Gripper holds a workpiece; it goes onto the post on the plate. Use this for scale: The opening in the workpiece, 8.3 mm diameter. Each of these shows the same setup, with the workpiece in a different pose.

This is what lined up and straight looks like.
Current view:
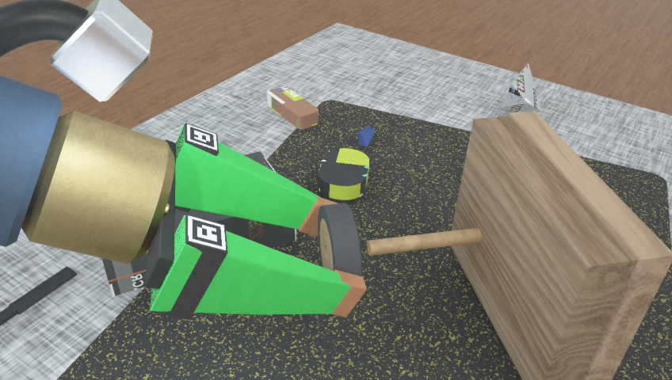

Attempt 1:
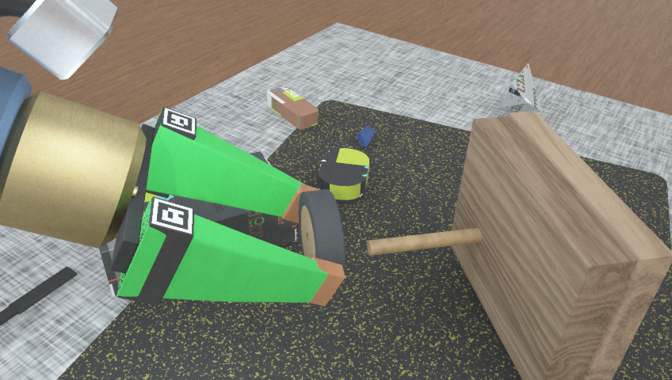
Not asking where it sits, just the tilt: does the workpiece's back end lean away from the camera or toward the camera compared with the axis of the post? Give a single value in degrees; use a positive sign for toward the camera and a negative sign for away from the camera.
2
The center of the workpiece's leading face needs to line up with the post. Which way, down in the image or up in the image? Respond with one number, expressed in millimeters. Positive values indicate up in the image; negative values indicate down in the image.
-7
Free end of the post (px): [369, 248]

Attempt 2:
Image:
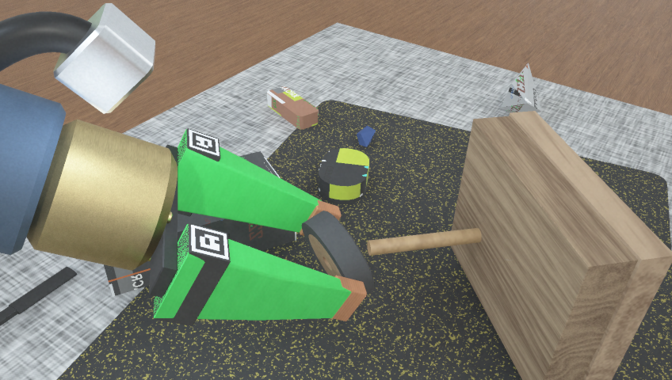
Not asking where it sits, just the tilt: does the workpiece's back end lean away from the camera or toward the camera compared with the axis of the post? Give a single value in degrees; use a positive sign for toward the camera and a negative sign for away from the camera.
2
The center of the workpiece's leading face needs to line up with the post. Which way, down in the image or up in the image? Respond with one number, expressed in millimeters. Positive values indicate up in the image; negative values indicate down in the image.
0
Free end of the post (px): [369, 248]

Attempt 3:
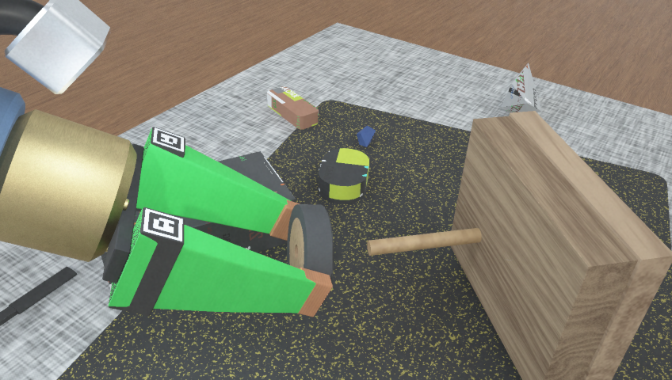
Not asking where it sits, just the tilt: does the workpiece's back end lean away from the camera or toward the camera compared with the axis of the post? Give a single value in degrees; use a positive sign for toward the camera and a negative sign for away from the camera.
6
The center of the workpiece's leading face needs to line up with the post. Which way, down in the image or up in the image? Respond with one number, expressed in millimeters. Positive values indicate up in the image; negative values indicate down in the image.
-1
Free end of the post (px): [369, 248]

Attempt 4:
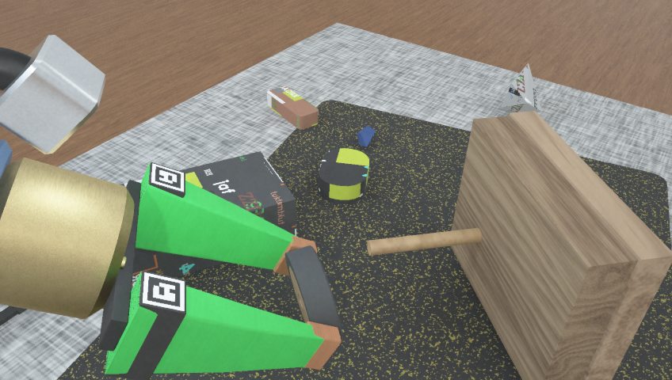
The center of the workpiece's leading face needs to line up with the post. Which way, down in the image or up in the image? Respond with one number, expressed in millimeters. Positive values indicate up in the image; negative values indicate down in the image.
19
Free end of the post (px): [369, 248]

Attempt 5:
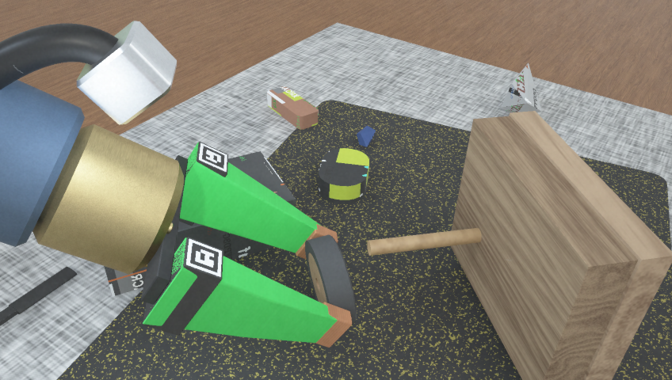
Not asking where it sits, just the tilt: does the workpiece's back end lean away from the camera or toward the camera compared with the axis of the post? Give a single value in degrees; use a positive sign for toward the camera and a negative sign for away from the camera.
0
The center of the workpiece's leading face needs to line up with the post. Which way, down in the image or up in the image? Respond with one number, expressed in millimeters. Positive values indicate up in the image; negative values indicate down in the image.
14
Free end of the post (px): [369, 248]

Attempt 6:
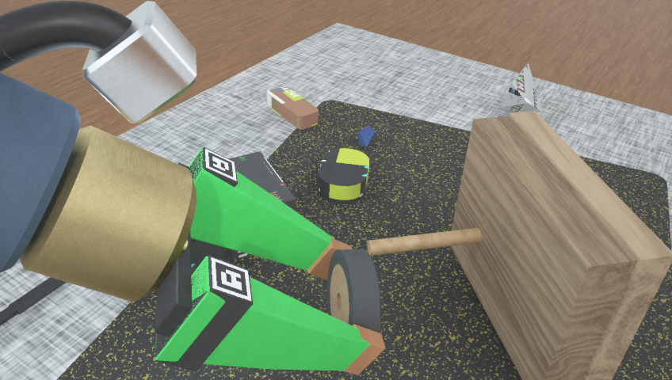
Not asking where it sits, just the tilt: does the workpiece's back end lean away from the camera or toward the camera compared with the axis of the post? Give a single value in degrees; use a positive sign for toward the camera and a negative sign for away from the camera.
5
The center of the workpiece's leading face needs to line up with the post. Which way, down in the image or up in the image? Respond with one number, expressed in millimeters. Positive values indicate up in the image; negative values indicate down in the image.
25
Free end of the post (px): [369, 248]

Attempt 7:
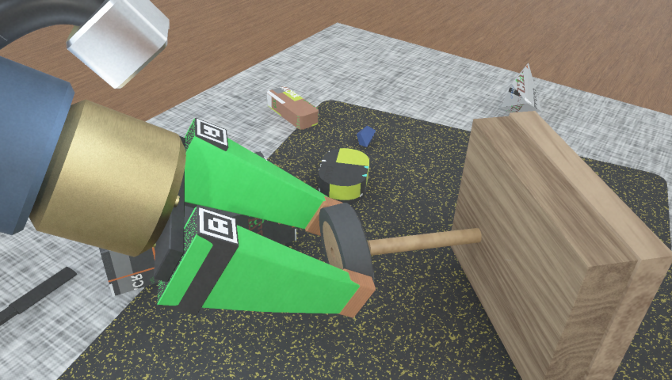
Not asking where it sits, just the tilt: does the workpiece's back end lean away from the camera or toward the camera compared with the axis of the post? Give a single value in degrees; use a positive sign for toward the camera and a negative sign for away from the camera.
1
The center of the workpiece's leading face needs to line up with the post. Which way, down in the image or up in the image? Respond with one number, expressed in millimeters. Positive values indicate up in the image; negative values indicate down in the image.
0
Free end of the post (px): [369, 248]
